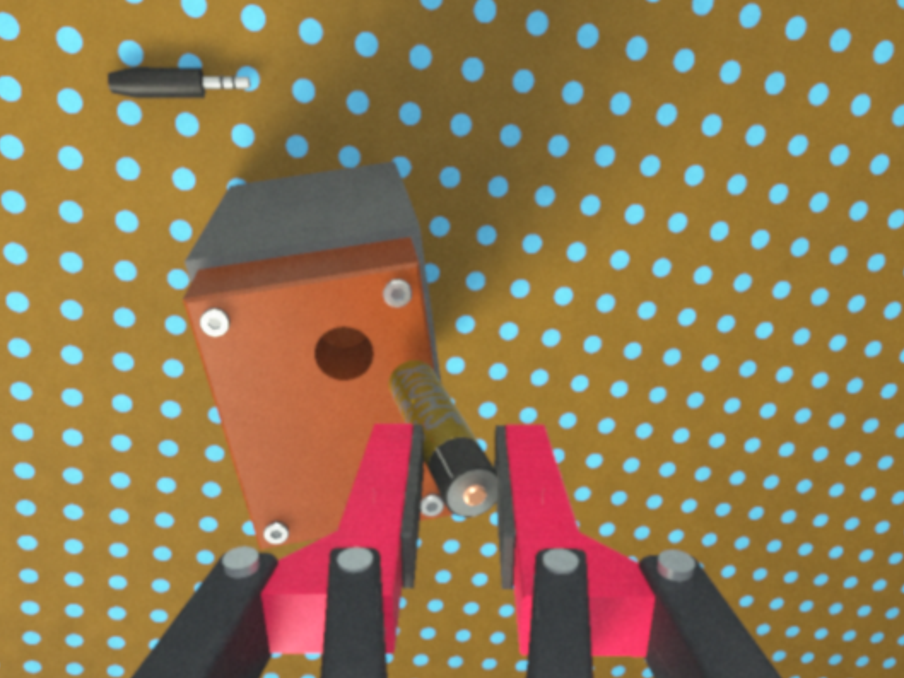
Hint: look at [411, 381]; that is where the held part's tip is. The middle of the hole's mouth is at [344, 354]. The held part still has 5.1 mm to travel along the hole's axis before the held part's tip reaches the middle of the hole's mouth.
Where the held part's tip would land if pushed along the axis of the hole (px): [409, 371]

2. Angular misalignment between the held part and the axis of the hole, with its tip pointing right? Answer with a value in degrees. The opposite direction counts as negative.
-9

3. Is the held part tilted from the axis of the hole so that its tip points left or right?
Left
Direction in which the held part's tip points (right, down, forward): [-0.29, -0.46, 0.84]

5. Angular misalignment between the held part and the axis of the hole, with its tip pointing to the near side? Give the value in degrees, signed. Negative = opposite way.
1
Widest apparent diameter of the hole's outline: 60 px
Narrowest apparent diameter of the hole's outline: 54 px
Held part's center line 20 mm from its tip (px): [436, 425]
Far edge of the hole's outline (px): [347, 380]
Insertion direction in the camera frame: [-0.13, -0.47, 0.87]

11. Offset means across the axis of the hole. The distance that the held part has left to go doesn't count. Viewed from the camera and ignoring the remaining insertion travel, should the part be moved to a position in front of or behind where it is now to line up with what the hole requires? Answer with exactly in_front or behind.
in_front
